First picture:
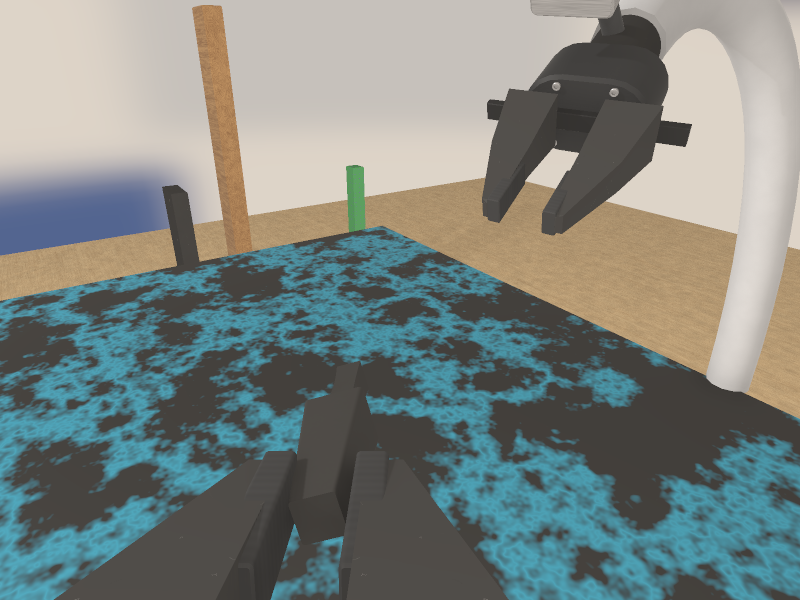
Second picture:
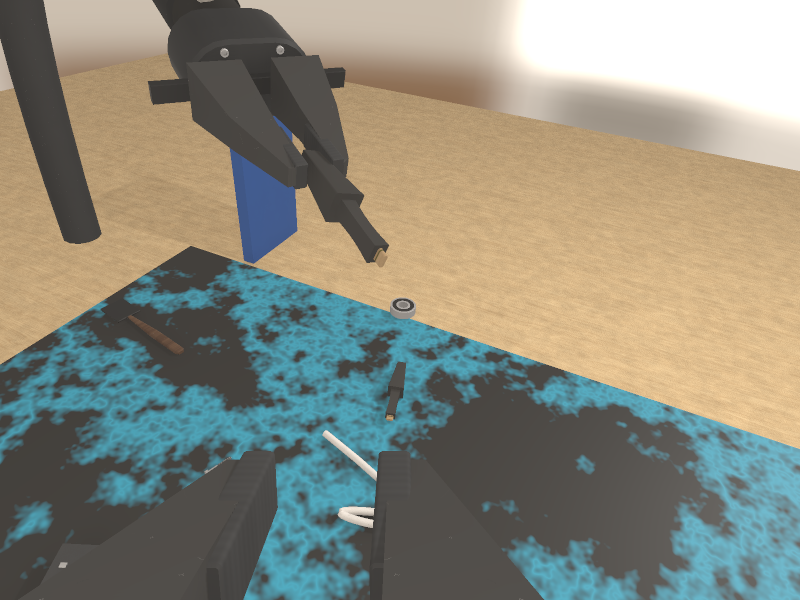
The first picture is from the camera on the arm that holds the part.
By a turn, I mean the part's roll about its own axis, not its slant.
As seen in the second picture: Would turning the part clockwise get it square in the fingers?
No
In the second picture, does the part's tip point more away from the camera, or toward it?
Toward
